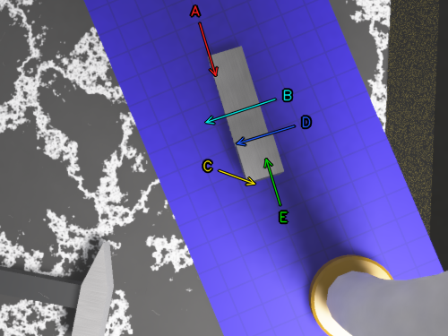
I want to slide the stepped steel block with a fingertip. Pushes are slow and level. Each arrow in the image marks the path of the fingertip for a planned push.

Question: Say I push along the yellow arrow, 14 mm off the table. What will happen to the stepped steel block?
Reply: It slides, and turns counterclockwise by about 20° (seen from above).

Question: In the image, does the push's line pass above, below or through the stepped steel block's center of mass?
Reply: Below it
